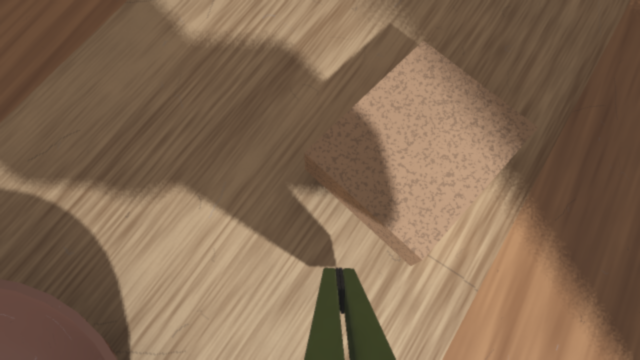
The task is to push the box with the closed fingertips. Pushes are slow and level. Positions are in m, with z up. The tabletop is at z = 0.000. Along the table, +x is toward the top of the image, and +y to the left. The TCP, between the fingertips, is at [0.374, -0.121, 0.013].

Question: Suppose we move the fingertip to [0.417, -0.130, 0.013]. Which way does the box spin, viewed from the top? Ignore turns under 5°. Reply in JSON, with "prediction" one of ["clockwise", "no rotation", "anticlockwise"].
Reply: {"prediction": "clockwise"}

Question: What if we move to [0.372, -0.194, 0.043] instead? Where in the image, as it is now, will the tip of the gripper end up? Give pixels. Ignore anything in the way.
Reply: [547, 277]
